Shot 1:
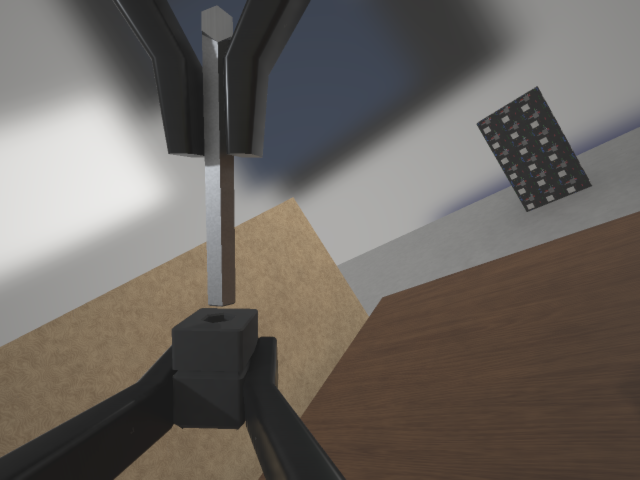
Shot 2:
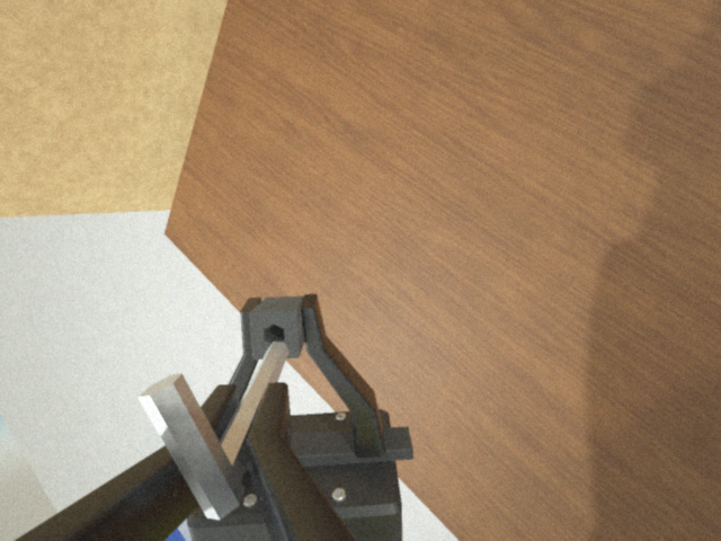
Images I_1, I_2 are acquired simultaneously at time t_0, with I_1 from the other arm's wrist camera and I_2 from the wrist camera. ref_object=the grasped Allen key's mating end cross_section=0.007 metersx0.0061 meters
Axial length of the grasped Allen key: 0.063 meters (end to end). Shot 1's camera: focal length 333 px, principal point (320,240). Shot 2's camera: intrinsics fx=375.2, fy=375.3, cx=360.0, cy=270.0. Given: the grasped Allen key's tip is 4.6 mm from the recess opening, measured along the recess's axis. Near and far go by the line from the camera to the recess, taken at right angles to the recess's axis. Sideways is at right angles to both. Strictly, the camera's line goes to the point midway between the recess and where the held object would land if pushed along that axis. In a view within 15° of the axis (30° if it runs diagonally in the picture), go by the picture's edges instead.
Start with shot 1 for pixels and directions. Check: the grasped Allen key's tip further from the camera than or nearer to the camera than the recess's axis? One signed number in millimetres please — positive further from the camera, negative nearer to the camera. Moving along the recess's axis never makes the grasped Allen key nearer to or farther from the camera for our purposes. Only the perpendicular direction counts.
-4.1
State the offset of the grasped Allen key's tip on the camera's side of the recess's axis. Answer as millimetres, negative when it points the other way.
4.1
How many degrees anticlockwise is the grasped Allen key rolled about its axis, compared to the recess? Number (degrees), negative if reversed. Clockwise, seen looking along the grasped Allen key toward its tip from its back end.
20
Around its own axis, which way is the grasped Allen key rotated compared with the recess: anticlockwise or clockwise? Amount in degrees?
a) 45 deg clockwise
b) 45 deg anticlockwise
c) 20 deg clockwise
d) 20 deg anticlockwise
d
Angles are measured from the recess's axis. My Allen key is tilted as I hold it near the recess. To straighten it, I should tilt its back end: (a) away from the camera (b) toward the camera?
a
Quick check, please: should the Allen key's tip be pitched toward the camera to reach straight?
Yes
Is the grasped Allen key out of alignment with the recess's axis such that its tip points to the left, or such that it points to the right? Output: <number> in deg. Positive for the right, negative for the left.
0
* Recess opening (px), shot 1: (218,317)
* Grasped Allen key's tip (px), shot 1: (221,302)
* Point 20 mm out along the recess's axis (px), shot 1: (217,236)
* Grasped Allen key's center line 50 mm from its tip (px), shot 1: (217,78)
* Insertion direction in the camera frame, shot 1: [-0.01, 1.00, 0.07]
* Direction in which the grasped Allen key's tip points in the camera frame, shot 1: [-0.02, 0.99, 0.11]
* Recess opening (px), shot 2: (274,335)
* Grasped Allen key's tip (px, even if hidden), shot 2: (278,350)
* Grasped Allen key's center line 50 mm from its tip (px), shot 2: (233,450)
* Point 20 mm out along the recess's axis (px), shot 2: (260,357)
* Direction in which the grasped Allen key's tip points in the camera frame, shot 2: [-0.04, -0.19, 0.98]
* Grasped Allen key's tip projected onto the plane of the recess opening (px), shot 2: (281,345)
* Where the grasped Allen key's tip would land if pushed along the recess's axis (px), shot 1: (222,322)
